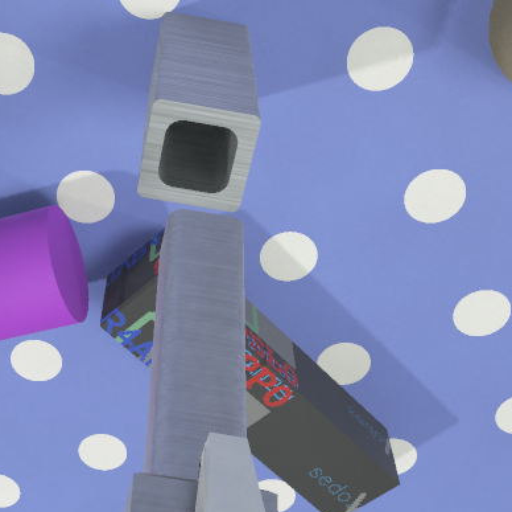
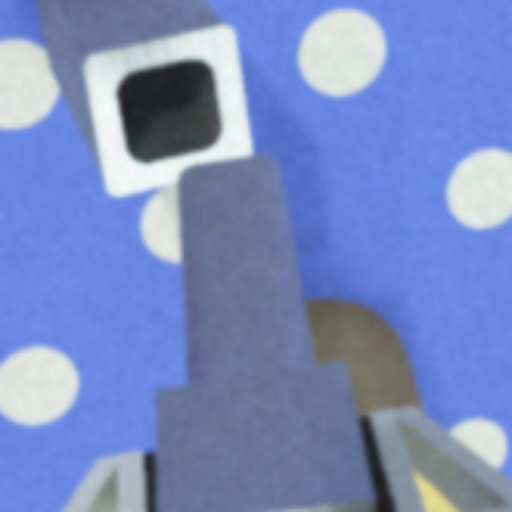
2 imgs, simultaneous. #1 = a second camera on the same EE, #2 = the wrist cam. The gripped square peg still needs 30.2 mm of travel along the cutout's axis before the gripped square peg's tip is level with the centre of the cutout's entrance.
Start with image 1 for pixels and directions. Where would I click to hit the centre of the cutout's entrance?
[197, 157]
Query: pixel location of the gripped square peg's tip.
[200, 241]
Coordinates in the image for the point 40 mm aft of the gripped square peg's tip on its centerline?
[193, 459]
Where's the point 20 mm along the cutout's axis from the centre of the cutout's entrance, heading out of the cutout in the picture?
[197, 211]
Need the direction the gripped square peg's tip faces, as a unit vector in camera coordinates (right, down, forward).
[0.08, -0.72, 0.69]
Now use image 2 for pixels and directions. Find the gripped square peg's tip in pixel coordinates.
[232, 205]
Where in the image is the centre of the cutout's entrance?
[169, 111]
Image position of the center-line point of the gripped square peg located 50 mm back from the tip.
[263, 463]
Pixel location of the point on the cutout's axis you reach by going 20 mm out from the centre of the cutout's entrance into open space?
[207, 168]
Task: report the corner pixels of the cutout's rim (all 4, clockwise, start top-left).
[111, 75], [212, 52], [226, 147], [128, 170]
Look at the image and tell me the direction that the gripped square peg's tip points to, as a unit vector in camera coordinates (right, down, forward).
[-0.10, -0.57, 0.81]
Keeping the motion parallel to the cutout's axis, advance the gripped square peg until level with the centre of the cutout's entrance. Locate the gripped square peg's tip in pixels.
[173, 114]
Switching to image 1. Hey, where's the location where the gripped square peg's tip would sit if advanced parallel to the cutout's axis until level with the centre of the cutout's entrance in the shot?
[200, 156]
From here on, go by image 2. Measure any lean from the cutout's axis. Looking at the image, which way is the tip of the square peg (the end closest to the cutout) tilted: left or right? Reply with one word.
right
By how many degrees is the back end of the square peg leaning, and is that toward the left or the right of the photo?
11°, toward the left.
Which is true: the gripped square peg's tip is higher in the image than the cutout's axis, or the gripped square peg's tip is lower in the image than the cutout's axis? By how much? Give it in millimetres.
Lower, 0.5 mm
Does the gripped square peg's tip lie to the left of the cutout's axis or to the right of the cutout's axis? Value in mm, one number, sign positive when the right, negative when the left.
0.4
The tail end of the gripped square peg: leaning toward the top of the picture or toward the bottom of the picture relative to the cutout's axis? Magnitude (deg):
Down, 2 deg
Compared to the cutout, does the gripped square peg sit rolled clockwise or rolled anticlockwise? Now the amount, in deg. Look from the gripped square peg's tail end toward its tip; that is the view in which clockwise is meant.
0 deg
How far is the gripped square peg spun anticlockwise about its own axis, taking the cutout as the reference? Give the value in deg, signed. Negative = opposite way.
0
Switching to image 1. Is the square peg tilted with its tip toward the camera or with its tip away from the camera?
It's tilted 12° with its tip toward the camera.
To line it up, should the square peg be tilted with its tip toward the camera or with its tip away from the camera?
Tilt it 12° with its tip away from the camera.
